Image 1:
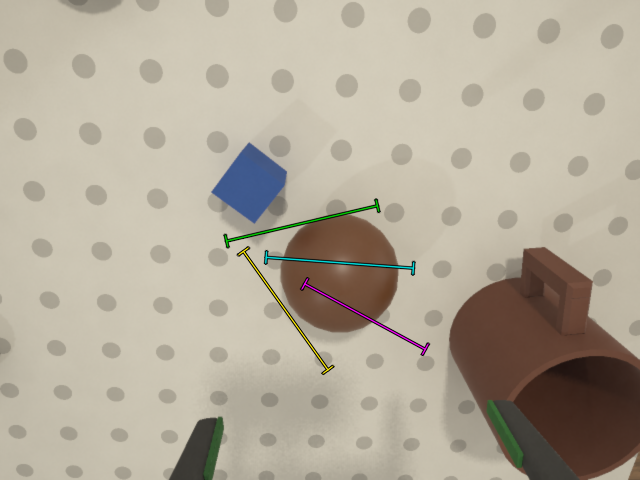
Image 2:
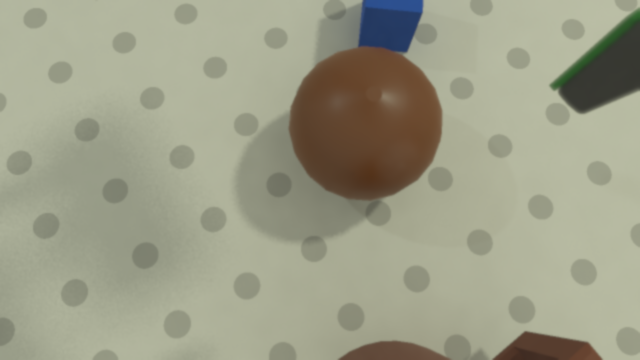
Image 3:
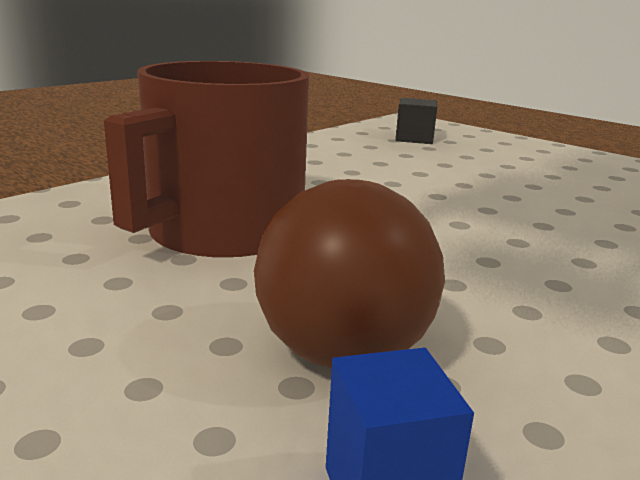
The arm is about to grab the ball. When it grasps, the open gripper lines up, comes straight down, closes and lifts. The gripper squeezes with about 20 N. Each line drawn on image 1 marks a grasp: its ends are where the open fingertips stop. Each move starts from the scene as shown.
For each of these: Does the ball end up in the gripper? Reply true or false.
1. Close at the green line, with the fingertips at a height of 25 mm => false
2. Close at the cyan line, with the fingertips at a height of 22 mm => true
